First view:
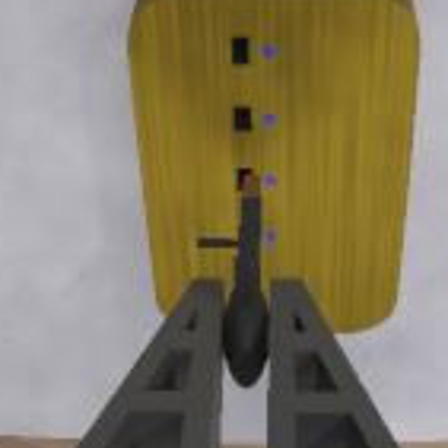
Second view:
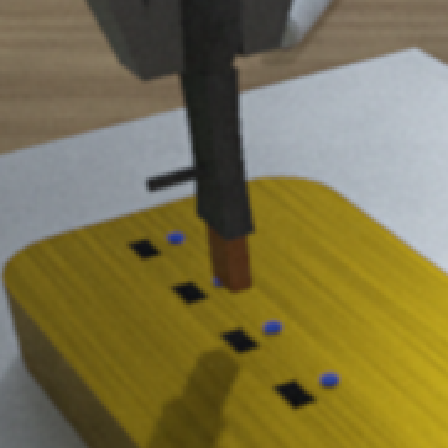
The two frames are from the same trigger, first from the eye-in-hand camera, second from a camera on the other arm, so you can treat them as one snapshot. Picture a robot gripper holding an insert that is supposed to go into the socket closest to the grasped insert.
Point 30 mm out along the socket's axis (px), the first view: (238, 311)
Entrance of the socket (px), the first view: (244, 180)
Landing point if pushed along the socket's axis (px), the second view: (237, 323)
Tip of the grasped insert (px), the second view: (232, 282)
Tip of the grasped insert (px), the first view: (252, 185)
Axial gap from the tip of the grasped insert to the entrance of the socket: 5.3 mm
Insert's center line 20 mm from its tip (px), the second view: (211, 109)
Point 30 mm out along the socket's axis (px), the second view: (207, 78)
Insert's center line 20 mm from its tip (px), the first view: (249, 272)
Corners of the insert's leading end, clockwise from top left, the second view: (212, 277), (233, 270), (253, 288), (232, 295)
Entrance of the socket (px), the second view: (239, 340)
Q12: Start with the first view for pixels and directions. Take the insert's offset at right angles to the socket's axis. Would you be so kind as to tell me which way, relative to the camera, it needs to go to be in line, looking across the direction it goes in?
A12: Away from the camera
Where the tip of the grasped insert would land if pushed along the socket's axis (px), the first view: (253, 164)
